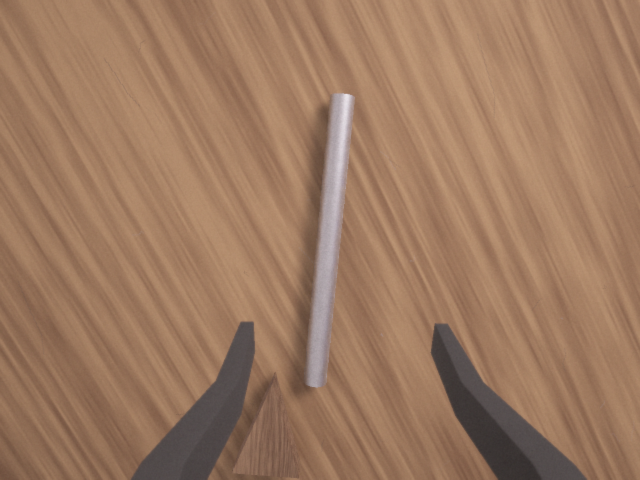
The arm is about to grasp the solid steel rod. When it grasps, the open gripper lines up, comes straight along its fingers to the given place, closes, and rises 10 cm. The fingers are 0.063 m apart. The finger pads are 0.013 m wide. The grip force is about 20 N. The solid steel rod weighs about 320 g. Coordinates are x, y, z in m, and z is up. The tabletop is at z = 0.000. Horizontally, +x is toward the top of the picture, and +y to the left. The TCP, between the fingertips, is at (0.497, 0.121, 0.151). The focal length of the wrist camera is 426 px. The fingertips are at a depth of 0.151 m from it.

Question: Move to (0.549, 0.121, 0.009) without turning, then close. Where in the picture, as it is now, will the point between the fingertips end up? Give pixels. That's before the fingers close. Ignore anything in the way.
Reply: (331, 187)

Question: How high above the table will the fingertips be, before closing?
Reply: 0.009 m

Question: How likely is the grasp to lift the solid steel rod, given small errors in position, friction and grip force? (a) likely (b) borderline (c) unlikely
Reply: a

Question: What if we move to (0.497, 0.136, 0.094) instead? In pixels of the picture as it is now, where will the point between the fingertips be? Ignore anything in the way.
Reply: (305, 295)

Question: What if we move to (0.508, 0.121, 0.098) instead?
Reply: (336, 274)

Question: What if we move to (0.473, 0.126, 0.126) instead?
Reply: (327, 370)

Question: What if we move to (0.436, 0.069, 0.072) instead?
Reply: (427, 391)
